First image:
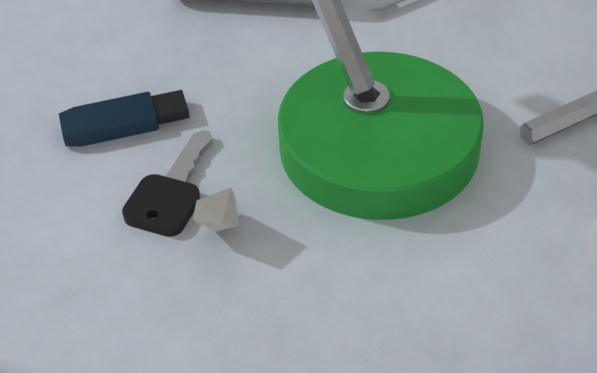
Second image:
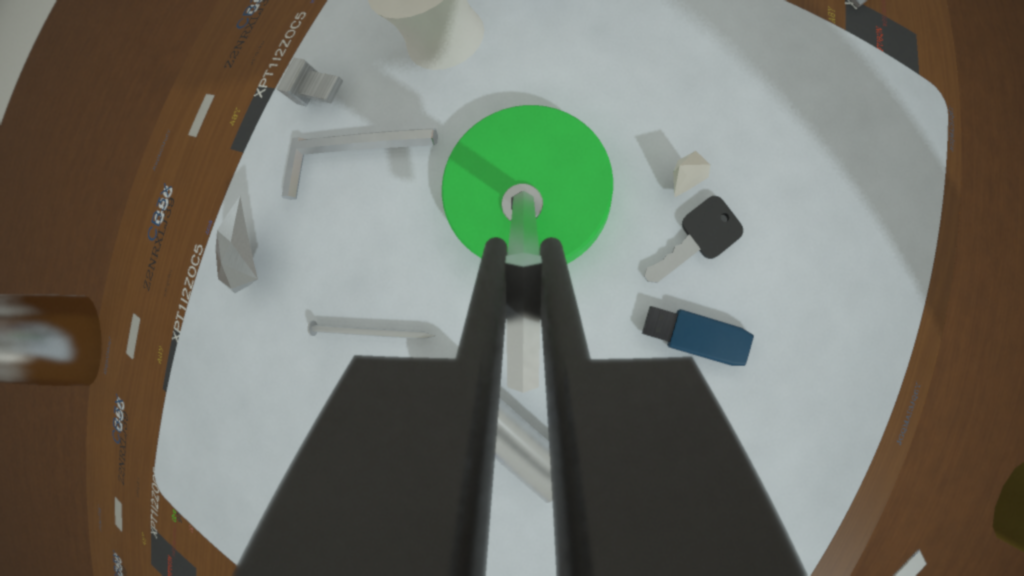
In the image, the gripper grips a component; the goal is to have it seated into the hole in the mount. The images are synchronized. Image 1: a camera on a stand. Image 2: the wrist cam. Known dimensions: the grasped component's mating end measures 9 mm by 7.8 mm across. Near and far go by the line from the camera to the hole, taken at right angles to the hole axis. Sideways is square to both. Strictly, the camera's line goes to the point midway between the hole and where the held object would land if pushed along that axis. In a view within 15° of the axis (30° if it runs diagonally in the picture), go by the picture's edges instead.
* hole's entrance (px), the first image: [366, 94]
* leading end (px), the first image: [363, 89]
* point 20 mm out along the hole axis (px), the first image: [367, 50]
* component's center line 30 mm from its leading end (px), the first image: [331, 13]
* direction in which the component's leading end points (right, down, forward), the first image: [0.39, 0.82, 0.41]
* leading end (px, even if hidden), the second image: [523, 201]
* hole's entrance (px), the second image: [521, 202]
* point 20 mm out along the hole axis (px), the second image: [512, 188]
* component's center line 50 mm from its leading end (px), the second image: [523, 238]
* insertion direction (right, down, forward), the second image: [0.17, 0.09, 0.98]
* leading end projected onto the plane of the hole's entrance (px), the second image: [524, 203]
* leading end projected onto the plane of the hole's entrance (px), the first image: [363, 95]

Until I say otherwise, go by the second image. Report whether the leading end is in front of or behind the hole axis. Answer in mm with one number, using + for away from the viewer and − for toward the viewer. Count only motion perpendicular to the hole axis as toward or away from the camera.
-0.8

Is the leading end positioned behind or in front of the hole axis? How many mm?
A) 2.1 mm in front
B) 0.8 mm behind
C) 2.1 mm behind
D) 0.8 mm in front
D

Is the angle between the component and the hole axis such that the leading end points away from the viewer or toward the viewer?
away

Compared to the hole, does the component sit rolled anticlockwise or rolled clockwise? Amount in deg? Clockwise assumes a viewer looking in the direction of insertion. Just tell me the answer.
clockwise, 2°

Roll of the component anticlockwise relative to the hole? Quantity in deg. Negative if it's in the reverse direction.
-2

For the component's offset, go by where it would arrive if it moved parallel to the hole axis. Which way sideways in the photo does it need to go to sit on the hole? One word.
left

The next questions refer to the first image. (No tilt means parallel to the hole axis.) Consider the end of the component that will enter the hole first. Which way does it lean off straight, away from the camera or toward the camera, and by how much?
Toward the camera, 19°

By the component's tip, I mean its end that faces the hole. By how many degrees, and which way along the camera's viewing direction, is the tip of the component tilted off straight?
19° toward the camera
